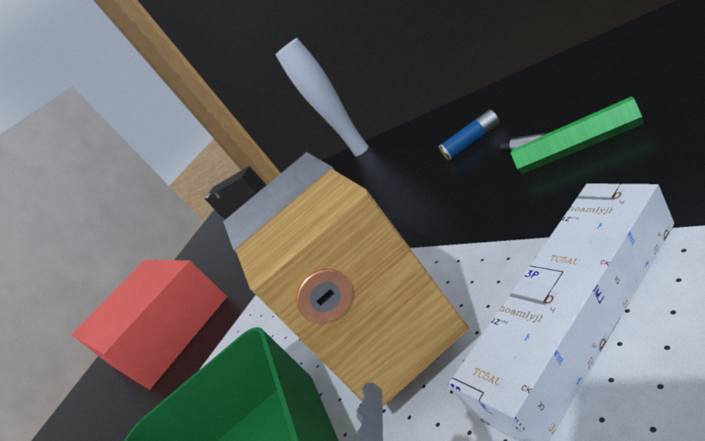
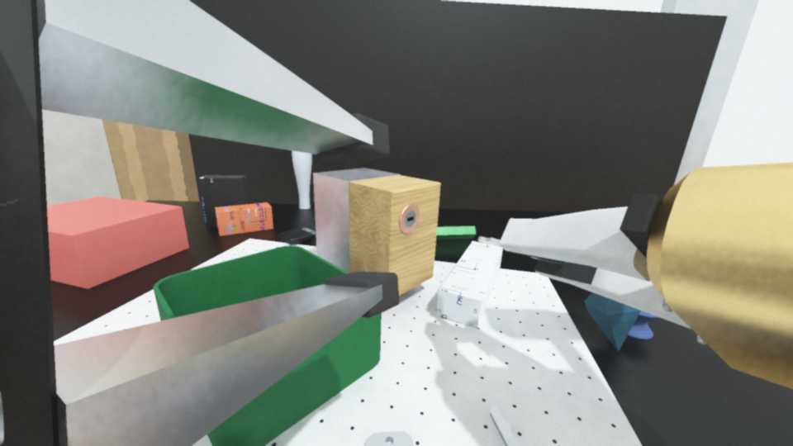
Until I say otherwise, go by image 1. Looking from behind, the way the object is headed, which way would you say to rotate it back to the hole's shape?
Counterclockwise.

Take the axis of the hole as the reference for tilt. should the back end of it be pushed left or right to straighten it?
right

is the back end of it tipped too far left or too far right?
left

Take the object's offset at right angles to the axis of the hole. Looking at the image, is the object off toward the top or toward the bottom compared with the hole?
It's off toward the bottom of the image.

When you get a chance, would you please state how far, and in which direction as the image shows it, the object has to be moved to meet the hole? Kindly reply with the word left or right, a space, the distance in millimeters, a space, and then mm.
right 4.1 mm

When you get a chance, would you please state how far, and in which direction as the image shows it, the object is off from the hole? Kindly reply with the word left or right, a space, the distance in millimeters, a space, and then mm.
left 4.1 mm

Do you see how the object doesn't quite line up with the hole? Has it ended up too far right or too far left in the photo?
It's ended up too far left.
